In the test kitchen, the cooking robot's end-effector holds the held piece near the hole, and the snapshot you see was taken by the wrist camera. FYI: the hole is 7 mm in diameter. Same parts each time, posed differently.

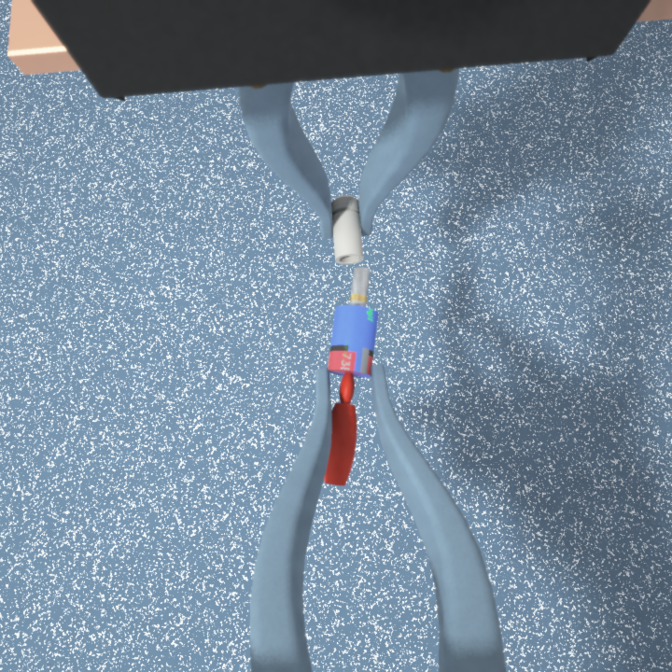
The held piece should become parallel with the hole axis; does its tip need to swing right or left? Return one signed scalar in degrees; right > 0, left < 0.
-11
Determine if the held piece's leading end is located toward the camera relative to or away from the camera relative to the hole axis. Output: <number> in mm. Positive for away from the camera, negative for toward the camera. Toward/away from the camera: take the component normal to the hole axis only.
1.7
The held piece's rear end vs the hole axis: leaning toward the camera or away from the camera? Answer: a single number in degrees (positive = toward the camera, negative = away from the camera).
0
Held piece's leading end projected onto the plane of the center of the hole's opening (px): (361, 260)

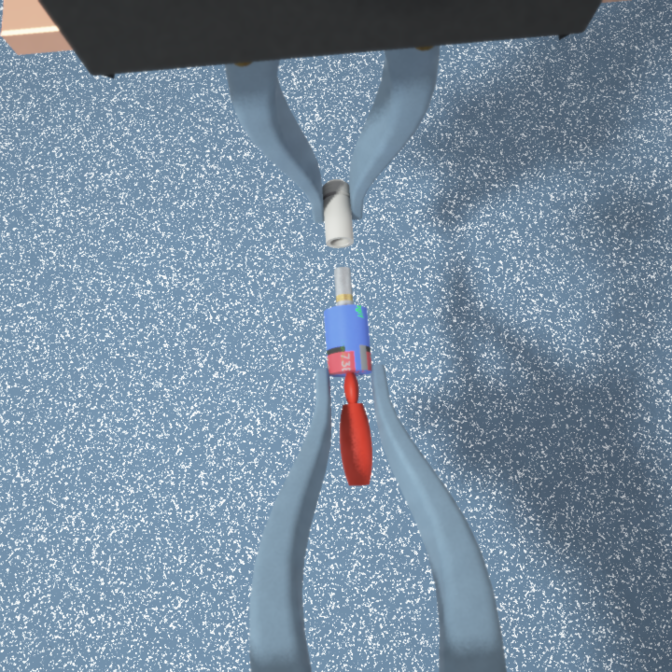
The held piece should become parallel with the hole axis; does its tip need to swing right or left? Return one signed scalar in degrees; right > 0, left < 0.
0
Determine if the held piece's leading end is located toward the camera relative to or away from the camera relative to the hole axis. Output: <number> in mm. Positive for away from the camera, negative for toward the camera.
-0.2
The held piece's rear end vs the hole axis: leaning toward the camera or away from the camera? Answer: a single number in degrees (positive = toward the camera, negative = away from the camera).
0
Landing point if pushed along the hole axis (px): (340, 242)

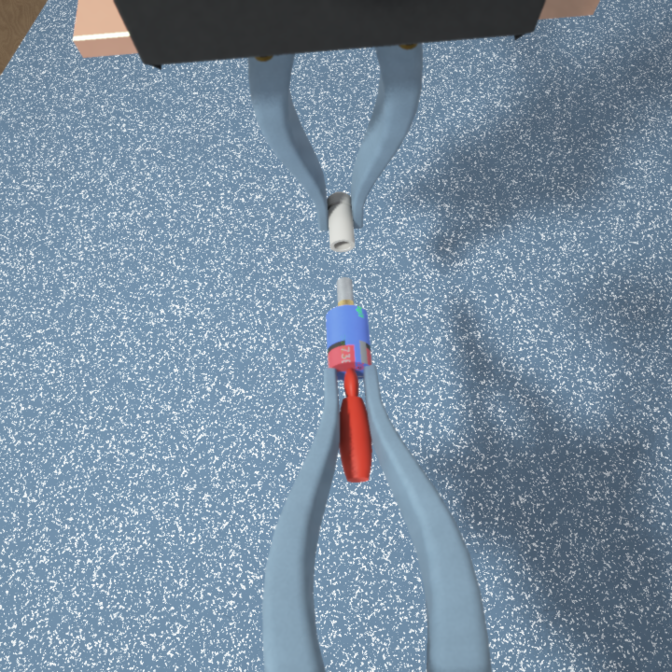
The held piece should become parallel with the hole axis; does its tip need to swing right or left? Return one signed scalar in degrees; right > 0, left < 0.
0
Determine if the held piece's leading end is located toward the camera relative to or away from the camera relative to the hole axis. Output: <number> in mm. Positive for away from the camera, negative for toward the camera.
-6.5
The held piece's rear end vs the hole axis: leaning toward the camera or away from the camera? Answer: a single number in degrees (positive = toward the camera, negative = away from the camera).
10
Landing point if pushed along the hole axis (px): (341, 238)

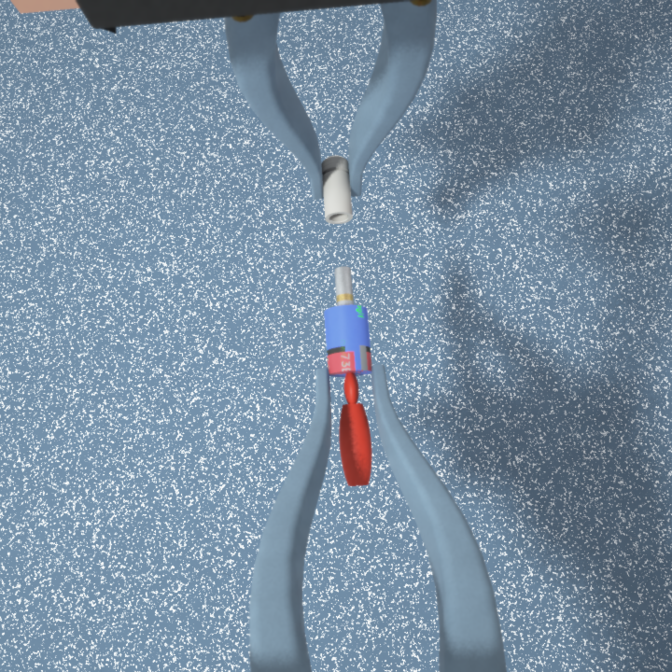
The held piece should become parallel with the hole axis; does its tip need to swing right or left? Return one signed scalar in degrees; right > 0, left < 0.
0
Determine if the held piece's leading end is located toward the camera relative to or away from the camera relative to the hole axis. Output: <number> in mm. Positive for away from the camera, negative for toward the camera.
0.0
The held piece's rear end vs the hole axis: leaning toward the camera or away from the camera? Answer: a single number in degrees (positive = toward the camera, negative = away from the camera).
0
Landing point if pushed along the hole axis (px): (338, 218)

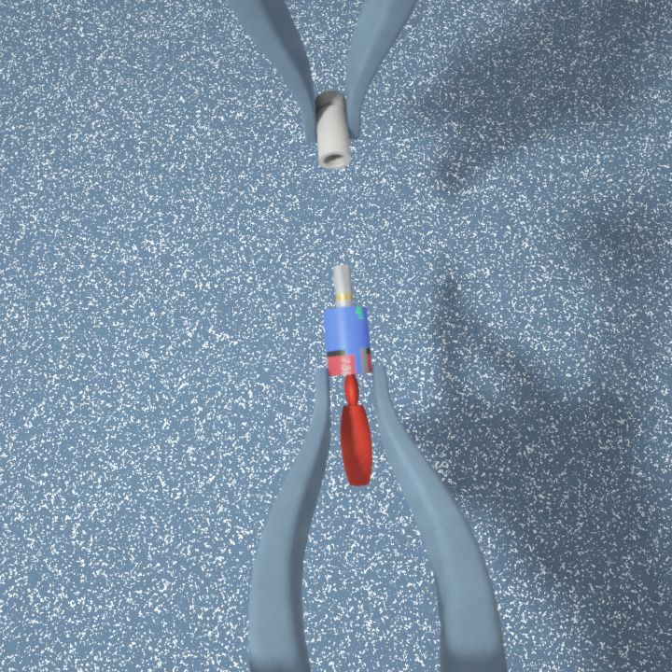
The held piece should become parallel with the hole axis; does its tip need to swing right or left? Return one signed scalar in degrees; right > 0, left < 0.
1
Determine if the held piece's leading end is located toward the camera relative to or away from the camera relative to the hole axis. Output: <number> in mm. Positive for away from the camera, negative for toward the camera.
21.3
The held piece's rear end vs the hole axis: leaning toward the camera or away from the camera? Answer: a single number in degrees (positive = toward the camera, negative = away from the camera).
-7
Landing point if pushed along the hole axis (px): (336, 192)

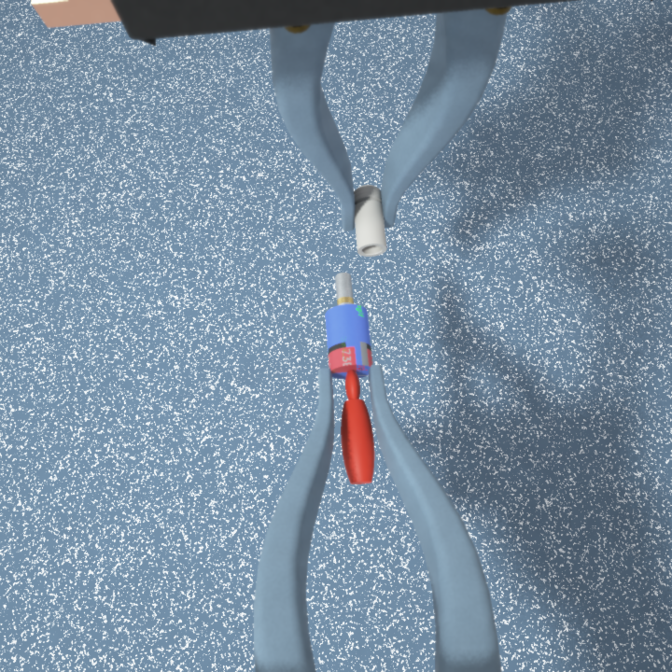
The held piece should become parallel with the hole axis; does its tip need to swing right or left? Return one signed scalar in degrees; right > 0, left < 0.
1
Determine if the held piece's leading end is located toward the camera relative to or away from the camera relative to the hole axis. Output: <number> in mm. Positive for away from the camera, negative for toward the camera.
14.9
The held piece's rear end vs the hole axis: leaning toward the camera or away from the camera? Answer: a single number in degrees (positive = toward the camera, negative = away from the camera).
7
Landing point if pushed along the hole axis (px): (342, 269)

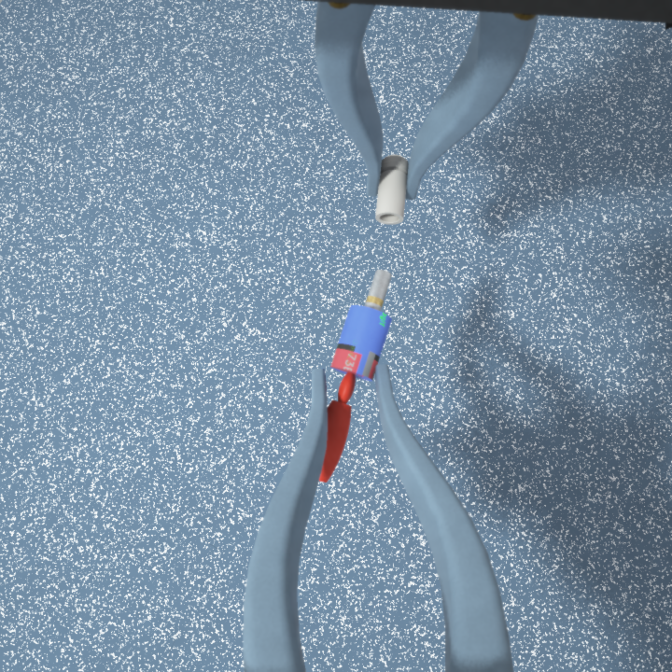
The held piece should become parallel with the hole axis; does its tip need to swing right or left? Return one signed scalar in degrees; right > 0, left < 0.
-12
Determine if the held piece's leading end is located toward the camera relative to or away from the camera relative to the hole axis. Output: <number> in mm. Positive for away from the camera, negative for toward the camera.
0.4
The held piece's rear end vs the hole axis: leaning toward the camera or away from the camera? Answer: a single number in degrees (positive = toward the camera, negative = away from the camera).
0
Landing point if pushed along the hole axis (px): (389, 219)

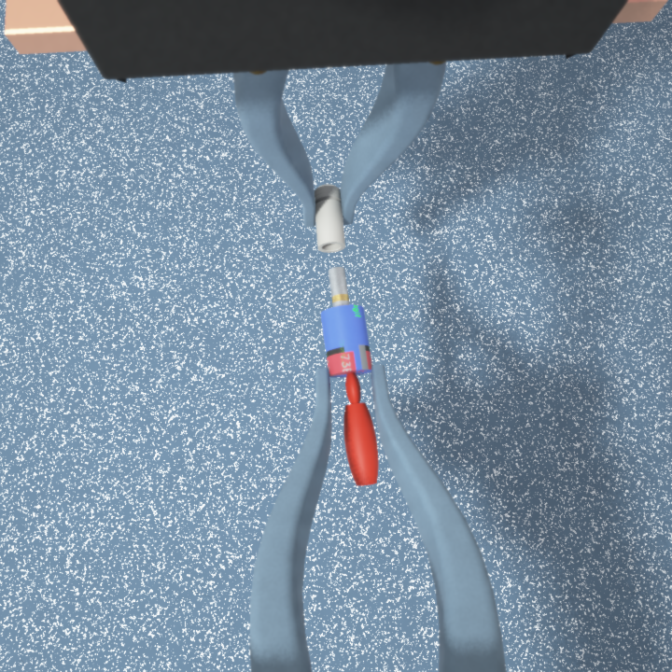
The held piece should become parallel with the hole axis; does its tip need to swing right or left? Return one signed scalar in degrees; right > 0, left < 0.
3
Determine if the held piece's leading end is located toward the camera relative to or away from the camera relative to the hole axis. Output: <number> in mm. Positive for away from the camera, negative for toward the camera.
-2.0
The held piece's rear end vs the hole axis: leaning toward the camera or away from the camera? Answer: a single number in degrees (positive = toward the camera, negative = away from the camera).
0
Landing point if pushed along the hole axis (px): (334, 245)
